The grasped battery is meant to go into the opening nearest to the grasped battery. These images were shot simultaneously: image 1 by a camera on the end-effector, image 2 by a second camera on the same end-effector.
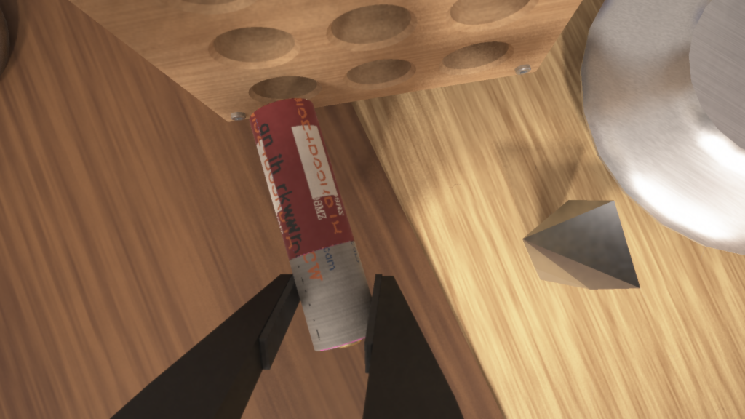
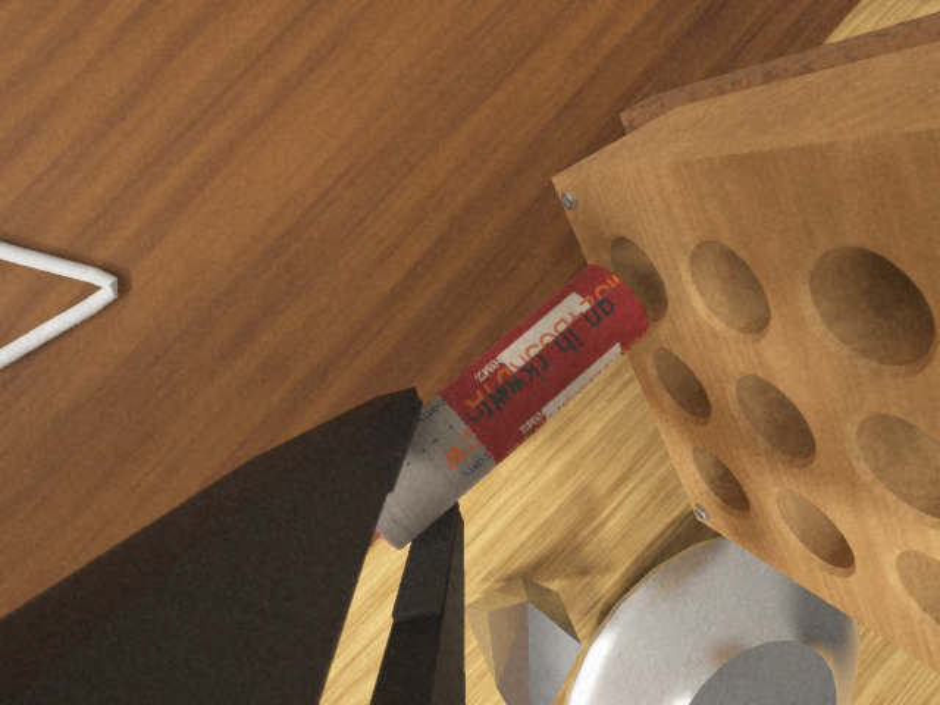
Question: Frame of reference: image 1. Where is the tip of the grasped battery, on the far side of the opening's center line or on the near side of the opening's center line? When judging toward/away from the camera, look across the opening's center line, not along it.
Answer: Near side
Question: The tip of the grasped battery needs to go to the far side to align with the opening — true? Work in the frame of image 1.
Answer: Yes
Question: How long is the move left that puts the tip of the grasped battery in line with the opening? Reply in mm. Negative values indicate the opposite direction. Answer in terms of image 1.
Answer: -1.9
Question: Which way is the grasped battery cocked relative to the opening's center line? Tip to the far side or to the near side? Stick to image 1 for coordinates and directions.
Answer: Far side
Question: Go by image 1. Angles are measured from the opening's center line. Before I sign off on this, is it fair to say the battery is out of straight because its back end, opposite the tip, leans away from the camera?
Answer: No
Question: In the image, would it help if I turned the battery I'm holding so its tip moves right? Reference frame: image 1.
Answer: Yes
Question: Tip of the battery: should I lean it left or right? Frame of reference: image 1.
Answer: Right.
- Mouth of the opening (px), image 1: (285, 91)
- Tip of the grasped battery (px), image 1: (281, 112)
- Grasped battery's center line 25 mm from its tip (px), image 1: (306, 196)
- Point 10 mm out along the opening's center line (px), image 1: (289, 123)
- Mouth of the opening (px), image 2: (633, 278)
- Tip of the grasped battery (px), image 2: (617, 299)
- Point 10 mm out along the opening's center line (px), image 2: (596, 301)
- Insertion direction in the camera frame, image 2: [0.84, -0.51, 0.20]
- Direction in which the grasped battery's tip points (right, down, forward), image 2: [0.76, -0.64, 0.14]
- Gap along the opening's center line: 8.4 mm
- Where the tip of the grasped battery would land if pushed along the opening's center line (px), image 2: (650, 278)
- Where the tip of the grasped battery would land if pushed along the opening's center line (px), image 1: (277, 83)
